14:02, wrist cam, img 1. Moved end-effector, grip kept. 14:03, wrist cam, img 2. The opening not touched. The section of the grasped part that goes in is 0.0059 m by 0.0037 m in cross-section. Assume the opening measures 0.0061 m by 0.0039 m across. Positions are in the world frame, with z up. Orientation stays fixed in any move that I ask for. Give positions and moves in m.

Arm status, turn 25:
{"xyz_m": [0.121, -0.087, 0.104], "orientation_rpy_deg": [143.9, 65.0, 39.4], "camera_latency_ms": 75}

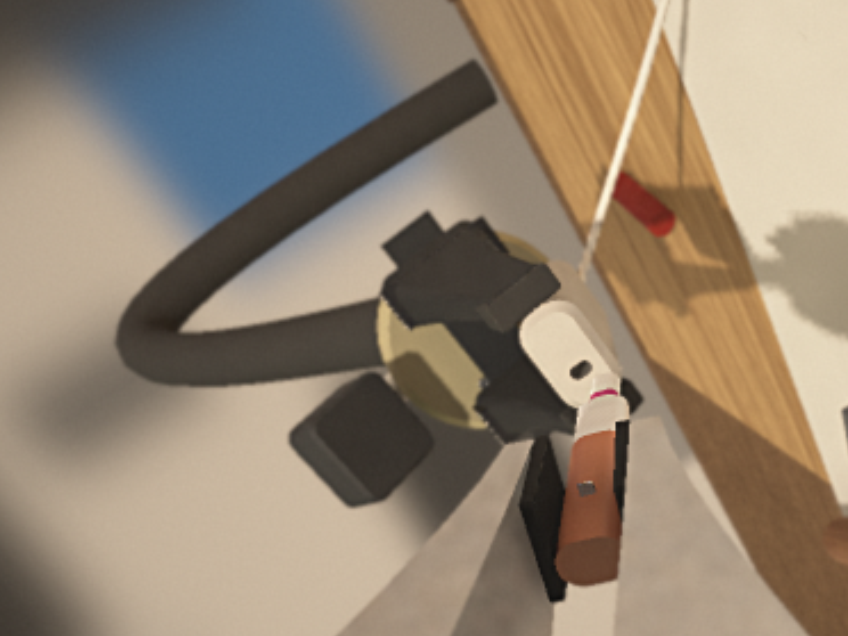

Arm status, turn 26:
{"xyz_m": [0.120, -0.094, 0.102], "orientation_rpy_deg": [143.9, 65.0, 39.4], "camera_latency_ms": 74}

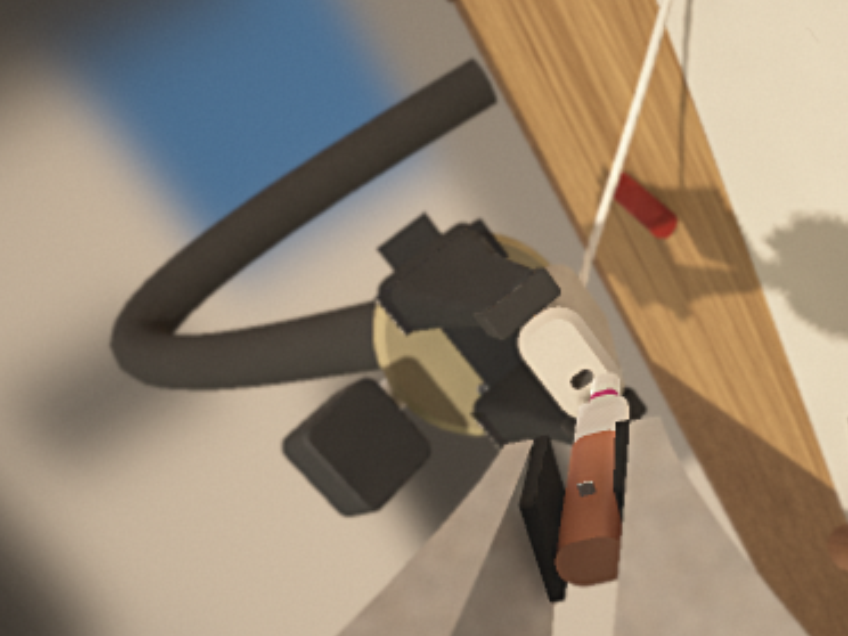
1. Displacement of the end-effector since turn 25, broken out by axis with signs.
[-0.001, -0.007, -0.002]
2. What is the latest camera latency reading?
74 ms
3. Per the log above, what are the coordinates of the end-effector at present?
[0.120, -0.094, 0.102]
